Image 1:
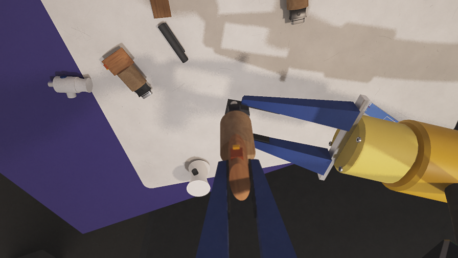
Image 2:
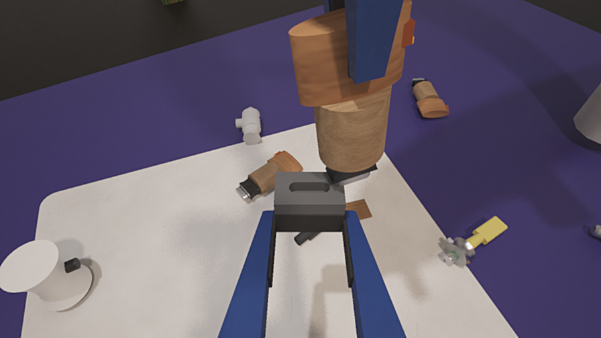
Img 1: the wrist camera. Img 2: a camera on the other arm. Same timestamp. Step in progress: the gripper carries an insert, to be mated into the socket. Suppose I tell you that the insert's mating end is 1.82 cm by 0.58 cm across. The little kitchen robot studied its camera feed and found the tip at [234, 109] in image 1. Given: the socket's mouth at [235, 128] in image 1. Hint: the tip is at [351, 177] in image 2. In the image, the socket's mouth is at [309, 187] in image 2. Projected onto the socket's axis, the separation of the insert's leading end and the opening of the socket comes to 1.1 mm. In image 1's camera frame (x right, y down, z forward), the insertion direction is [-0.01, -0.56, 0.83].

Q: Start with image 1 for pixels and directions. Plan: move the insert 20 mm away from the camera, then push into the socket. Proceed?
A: No. Tilt the insert's tail end 7 deg toward the camera, pivoting on its tip. Turn it 17 deg clockwise, as seen from its tail end. Then make that move, and slide it straight in.
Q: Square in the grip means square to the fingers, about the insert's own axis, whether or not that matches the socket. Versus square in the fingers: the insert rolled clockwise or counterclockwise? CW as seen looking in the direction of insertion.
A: Counterclockwise
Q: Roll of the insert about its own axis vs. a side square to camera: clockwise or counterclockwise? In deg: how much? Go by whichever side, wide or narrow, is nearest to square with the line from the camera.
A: Counterclockwise, 2 deg
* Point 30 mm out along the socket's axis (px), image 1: [236, 150]
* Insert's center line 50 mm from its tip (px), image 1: [237, 154]
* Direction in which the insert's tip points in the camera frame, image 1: [-0.02, -0.66, 0.75]
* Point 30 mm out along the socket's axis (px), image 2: [310, 137]
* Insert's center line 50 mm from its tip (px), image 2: [351, 86]
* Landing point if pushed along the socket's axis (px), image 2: [350, 179]
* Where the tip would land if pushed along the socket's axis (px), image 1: [234, 108]
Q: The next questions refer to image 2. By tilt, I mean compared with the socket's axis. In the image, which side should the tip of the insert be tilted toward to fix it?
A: Left
